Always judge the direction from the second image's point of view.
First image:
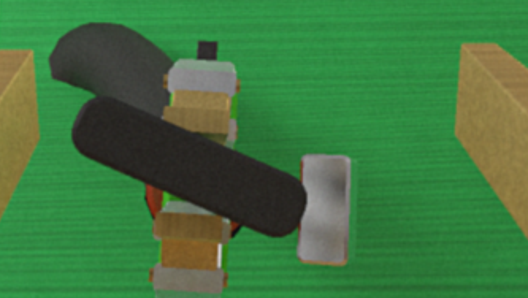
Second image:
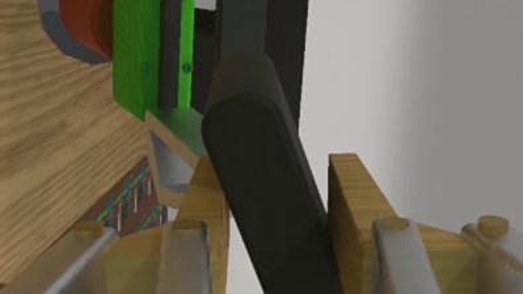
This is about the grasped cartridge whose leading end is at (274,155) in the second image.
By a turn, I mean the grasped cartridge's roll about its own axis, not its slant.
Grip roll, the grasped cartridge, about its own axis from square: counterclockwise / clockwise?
Counterclockwise

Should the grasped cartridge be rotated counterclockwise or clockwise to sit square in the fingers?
Clockwise
